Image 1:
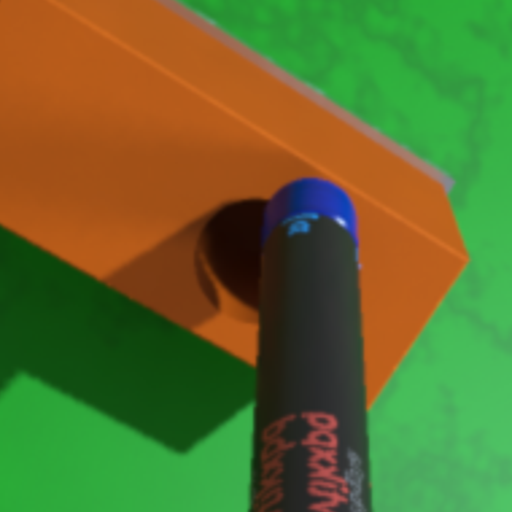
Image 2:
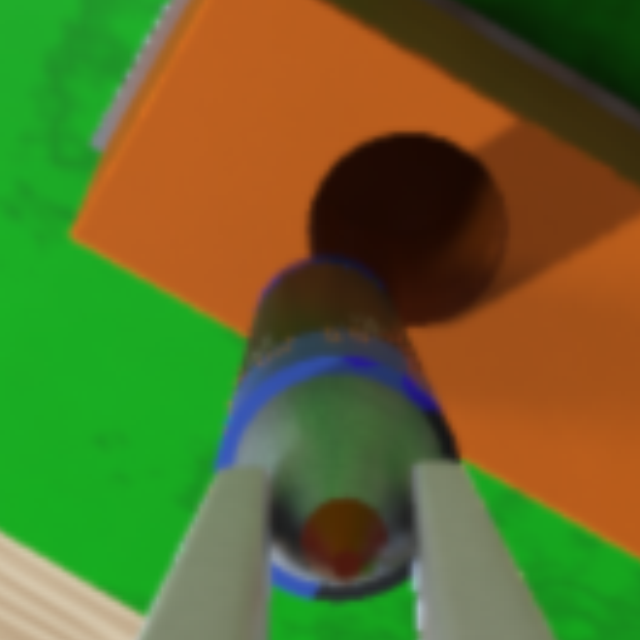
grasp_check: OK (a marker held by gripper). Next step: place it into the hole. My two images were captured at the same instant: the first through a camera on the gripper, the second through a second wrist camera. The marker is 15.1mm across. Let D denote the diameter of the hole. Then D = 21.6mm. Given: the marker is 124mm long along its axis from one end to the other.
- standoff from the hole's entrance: 5 mm
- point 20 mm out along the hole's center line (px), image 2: (416, 283)

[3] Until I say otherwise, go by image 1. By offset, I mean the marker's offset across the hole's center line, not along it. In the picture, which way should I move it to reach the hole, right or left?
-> left
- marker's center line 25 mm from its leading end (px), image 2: (327, 351)
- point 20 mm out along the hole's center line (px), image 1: (253, 303)
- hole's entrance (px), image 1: (257, 263)
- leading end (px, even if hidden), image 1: (310, 219)

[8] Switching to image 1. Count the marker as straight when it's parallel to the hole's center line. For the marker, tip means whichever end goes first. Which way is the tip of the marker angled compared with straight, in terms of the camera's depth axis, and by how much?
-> Toward the camera, 11.8°

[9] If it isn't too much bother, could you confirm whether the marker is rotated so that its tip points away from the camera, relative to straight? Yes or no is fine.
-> No
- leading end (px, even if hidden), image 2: (324, 326)

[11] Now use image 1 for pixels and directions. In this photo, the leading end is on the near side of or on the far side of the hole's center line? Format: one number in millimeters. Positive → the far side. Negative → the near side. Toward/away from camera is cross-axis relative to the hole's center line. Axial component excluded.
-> -9

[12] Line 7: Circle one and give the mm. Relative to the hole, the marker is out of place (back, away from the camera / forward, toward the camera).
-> Forward, toward the camera, 9 mm
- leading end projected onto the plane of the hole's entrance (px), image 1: (310, 210)
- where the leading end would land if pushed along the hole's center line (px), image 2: (324, 311)
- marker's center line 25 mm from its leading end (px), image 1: (310, 301)
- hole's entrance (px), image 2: (407, 231)

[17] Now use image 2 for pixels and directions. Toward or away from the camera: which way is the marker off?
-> Away from the camera
